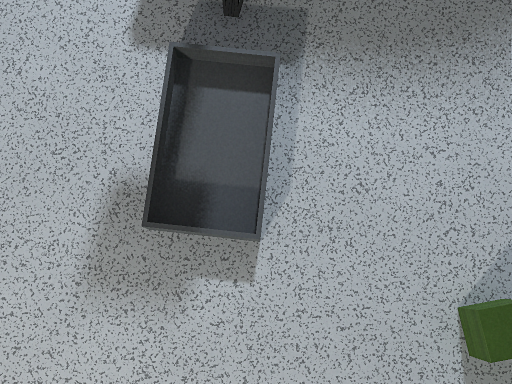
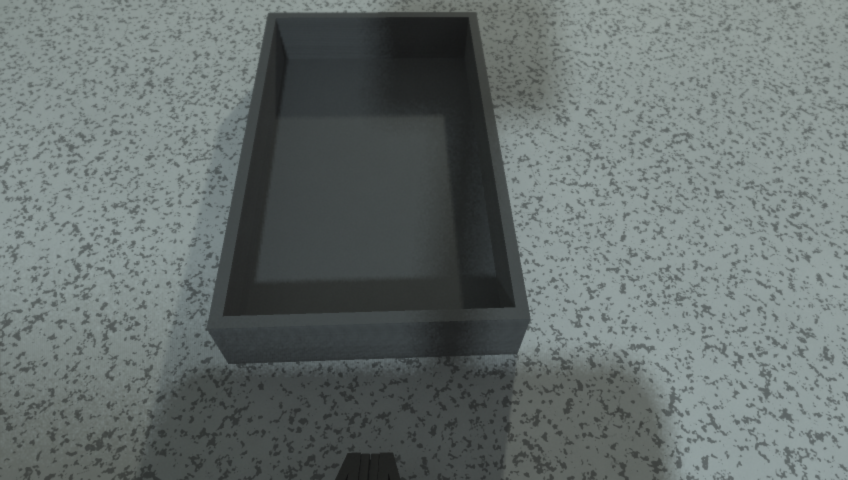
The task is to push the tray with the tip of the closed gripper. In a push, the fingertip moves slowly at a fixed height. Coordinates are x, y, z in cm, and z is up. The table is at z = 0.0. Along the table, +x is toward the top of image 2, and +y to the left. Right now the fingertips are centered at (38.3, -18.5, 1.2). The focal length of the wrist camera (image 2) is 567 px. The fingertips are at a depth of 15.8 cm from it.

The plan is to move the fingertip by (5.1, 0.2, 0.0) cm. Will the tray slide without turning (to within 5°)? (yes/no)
yes
